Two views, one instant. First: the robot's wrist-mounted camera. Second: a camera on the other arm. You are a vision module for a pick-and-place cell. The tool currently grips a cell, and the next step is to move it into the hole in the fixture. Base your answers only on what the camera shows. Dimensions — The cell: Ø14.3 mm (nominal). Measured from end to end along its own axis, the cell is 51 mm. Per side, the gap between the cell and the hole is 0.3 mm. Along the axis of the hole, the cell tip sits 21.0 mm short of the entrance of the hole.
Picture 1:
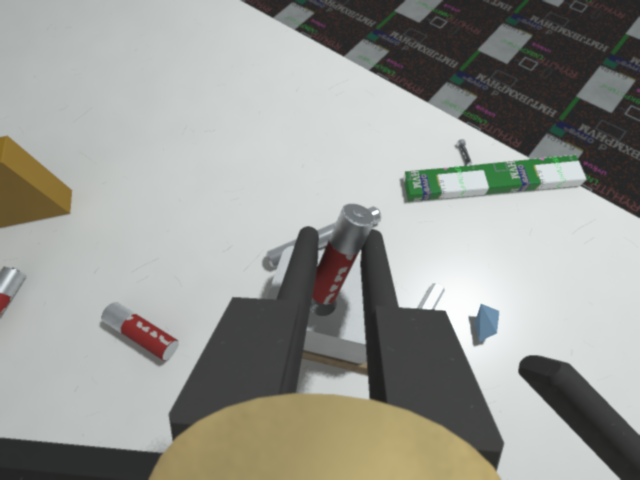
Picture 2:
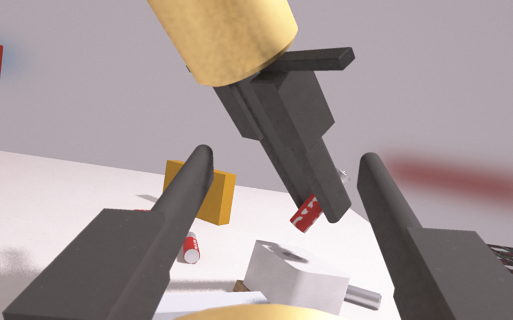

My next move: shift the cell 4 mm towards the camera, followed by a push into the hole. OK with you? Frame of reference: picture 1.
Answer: Not yet. That move goes the wrong way. Tilt the cell's back end 18° left and 15° towards the camera, pivoting on its leading end. Move the cell 4 mm away from the camera. Then push it straight in.
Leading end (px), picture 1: (322, 292)
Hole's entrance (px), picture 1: (322, 303)
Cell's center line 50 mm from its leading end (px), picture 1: (358, 213)
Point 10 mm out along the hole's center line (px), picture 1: (322, 294)
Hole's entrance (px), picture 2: (292, 255)
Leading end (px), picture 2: (296, 227)
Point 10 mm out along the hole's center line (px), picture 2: (296, 242)
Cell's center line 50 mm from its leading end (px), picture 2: (343, 173)
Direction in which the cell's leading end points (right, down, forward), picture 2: [-0.65, 0.76, 0.04]
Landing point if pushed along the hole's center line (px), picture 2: (288, 255)
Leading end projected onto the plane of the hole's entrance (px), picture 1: (322, 310)

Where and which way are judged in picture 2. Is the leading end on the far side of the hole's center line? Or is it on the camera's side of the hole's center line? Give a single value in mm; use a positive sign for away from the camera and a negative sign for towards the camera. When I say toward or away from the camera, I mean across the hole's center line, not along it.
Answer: -3

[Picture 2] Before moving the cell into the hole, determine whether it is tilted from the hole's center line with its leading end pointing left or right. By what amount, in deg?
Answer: Left, 23°

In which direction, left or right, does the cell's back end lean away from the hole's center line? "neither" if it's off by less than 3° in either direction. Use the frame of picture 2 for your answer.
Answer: Right
